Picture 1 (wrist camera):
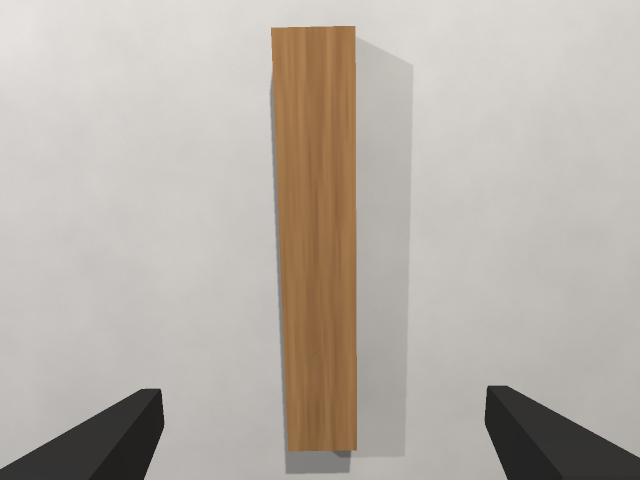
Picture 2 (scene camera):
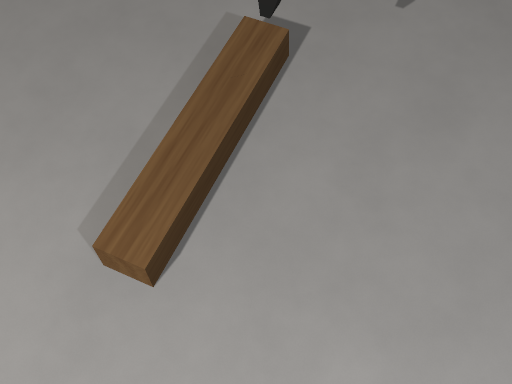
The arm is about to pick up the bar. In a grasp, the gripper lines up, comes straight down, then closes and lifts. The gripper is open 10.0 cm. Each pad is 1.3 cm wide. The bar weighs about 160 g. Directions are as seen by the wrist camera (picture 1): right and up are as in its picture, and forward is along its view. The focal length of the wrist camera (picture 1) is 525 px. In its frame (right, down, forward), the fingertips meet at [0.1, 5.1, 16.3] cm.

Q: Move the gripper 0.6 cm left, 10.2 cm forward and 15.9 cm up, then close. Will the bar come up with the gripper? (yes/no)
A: yes

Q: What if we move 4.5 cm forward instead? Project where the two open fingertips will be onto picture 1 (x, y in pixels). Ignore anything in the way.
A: [196, 370] and [449, 368]

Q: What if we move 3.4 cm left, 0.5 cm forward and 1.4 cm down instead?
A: [59, 445] and [372, 442]
